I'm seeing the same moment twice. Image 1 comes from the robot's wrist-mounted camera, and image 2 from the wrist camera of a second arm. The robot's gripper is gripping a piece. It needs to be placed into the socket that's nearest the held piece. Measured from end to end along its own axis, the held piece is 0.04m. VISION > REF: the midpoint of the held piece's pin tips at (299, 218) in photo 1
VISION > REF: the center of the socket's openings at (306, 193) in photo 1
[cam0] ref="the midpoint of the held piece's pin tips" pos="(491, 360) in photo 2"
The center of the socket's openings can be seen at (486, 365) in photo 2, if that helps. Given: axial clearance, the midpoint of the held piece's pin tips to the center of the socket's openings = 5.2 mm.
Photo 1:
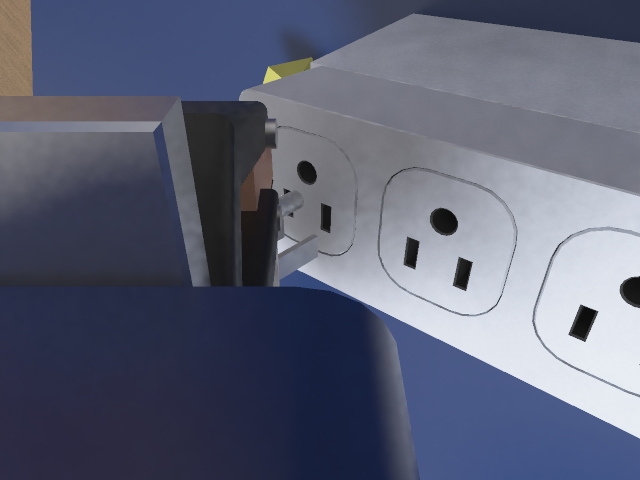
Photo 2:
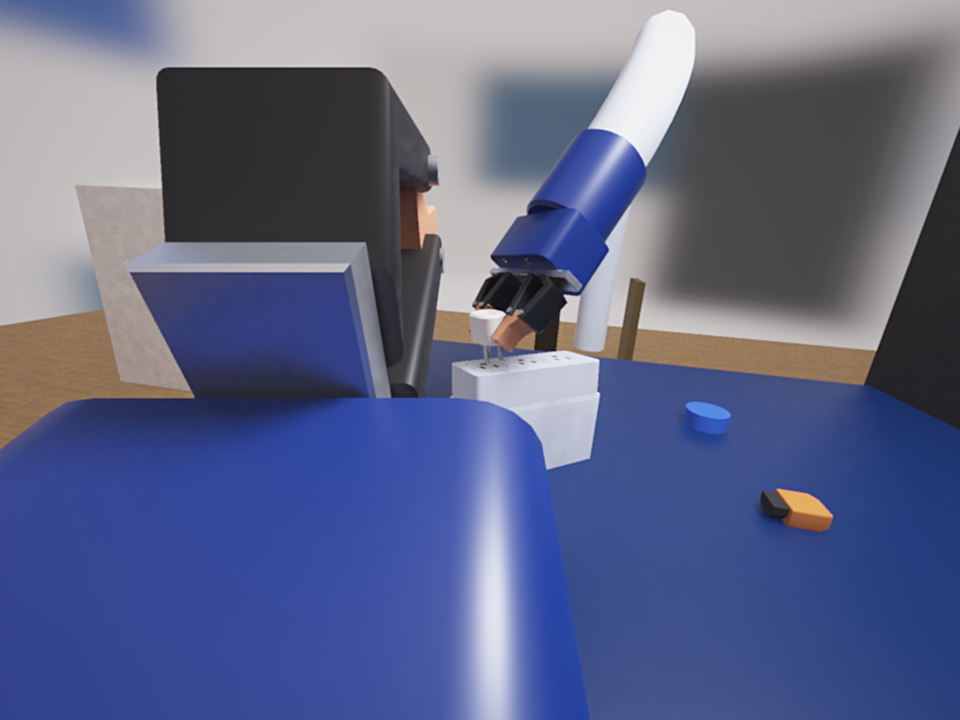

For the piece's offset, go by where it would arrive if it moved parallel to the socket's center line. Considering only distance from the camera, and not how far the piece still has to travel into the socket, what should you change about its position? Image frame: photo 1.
Move it closer to the camera
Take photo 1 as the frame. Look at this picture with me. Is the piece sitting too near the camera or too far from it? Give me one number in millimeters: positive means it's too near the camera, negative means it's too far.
-1.7 mm
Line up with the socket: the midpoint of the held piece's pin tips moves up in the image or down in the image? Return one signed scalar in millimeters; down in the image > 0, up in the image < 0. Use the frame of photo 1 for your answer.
-4.5
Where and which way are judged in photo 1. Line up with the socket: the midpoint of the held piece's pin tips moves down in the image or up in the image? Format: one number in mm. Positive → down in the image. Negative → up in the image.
-4.5
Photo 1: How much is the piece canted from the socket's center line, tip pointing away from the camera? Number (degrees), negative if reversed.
-6
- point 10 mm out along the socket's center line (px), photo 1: (281, 208)
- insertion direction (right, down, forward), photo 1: [0.61, -0.43, 0.66]
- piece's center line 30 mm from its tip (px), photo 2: (488, 324)
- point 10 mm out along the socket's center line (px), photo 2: (486, 353)
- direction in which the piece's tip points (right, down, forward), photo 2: [0.08, 0.96, 0.28]
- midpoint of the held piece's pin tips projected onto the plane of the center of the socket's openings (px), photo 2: (490, 366)
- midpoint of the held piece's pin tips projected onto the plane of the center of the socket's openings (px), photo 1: (311, 210)
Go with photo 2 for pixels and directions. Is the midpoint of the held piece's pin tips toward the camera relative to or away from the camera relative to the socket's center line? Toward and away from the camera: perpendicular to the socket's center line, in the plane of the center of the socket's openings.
toward
